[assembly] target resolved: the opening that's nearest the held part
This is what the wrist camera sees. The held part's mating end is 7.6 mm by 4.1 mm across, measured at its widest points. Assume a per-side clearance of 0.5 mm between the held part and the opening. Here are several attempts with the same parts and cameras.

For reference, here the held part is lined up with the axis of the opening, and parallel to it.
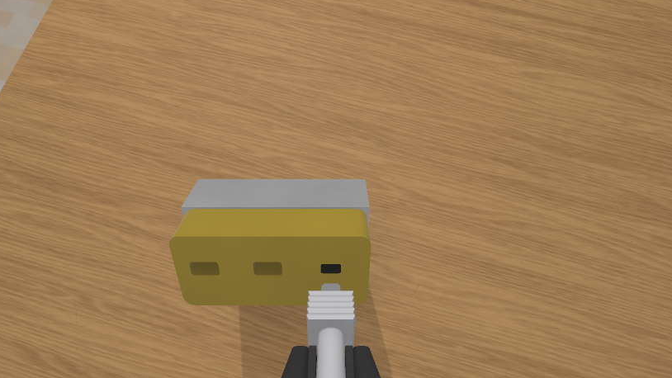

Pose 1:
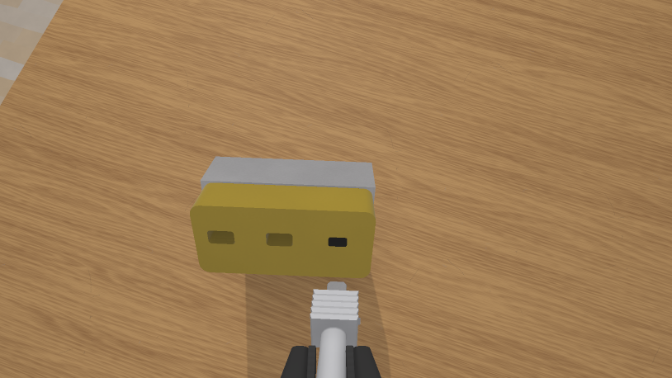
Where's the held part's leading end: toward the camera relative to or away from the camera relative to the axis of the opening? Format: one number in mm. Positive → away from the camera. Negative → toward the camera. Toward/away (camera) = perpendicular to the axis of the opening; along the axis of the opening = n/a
0.1

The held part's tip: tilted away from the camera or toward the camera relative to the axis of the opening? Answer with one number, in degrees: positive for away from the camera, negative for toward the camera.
-1.1
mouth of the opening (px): [337, 242]
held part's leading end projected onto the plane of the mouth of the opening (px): [337, 242]

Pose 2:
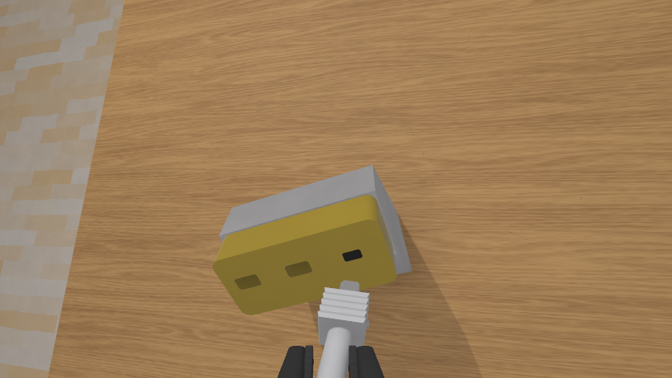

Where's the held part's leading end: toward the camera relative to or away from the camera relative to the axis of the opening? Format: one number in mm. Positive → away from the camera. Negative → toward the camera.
-5.8

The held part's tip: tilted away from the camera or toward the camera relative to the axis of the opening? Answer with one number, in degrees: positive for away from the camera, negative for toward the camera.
-2.4
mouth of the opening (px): [352, 255]
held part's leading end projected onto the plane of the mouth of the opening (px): [350, 245]

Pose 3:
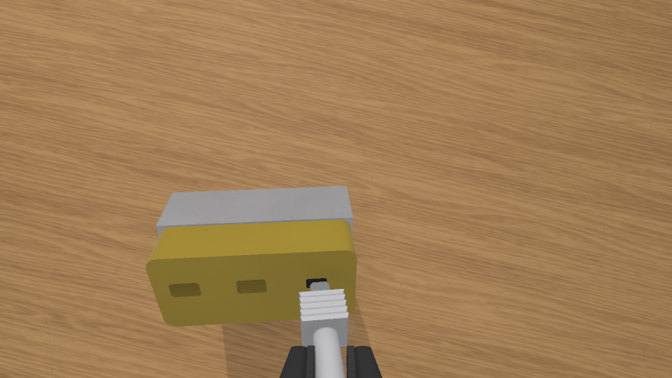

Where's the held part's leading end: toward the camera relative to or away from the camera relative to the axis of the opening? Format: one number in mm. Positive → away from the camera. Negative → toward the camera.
-3.6

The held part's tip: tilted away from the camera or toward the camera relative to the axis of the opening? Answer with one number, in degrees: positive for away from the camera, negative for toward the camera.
0.2
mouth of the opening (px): [316, 283]
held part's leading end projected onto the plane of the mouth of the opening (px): [318, 276]
